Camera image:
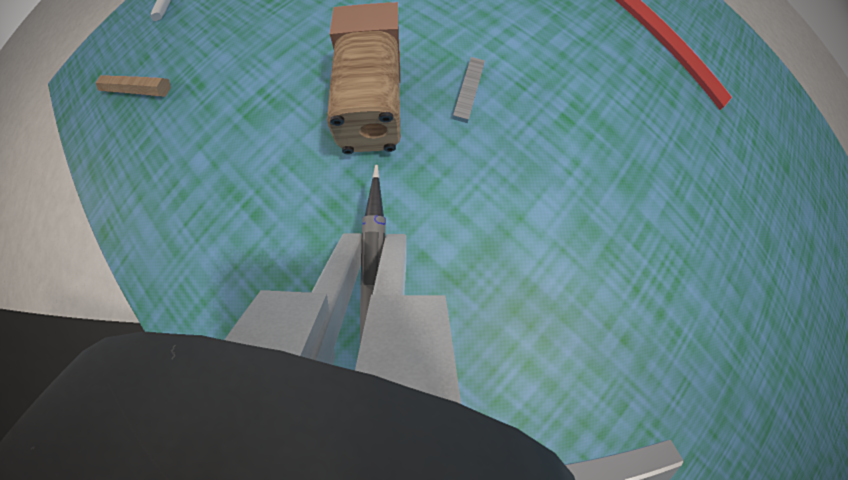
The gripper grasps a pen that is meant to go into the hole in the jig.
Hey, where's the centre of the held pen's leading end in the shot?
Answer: [376, 165]

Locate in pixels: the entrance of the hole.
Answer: [373, 131]

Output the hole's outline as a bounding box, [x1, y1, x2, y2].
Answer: [360, 124, 387, 137]

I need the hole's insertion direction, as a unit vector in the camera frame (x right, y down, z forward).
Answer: [-0.05, -0.97, 0.22]

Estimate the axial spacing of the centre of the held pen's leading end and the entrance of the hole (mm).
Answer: 18

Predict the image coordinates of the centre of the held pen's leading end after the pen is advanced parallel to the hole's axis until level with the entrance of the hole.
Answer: [376, 129]

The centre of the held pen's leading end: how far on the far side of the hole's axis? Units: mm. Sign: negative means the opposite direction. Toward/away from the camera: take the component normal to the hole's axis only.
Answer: -2

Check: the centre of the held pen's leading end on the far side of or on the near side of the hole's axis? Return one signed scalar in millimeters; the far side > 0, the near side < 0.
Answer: -2

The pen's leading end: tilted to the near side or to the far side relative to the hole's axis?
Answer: near side

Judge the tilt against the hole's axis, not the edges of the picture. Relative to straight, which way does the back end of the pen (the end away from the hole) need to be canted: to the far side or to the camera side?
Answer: Camera side

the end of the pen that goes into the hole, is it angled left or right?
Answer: right

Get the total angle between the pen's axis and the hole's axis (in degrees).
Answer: 6
